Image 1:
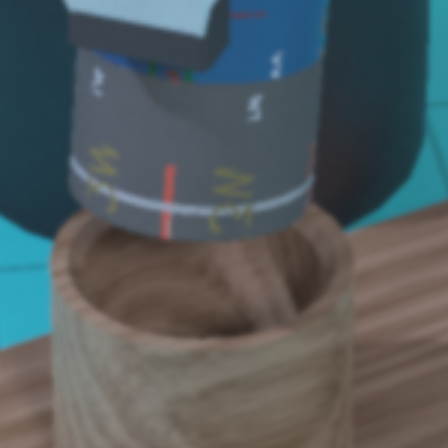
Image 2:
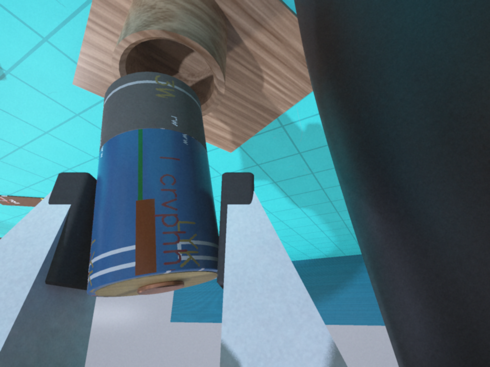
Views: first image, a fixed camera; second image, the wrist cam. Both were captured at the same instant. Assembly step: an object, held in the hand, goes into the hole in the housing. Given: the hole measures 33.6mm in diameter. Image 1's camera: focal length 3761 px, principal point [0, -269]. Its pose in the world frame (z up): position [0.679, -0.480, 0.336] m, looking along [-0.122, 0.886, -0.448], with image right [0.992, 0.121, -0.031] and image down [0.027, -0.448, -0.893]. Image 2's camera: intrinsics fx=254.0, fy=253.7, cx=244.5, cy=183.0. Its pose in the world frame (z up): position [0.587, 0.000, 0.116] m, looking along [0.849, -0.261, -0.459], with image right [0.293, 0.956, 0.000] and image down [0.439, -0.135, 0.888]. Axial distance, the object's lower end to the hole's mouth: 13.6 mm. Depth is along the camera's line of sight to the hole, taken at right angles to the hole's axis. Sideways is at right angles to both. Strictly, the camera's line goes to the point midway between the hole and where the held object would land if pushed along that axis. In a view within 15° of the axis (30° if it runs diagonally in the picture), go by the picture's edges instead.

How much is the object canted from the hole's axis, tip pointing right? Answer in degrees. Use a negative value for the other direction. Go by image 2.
-10
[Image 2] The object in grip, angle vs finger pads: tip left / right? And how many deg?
left, 10 degrees
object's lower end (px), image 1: [190, 191]
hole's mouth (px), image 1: [201, 260]
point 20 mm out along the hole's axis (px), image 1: [200, 137]
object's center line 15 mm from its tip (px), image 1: [197, 89]
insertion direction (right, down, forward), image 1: [0.03, 0.89, 0.45]
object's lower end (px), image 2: [155, 109]
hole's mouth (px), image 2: [170, 83]
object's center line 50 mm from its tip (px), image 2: [159, 243]
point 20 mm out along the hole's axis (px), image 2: [163, 123]
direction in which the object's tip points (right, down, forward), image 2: [-0.18, -0.88, 0.44]
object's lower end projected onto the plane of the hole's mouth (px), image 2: [161, 83]
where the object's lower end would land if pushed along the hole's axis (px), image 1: [191, 274]
